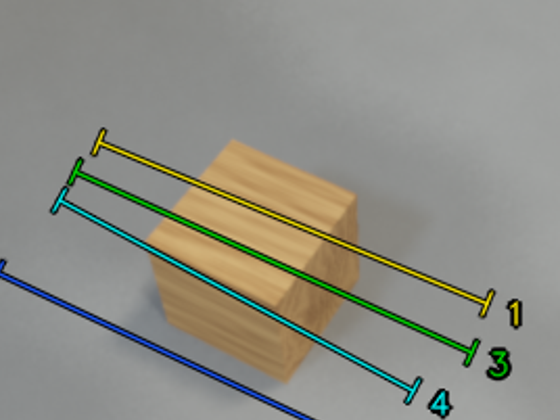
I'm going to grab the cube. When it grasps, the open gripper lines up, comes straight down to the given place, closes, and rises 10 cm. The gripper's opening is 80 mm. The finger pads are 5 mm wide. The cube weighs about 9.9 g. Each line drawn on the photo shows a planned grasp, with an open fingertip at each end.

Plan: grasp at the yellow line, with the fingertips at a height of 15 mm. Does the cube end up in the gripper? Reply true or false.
true
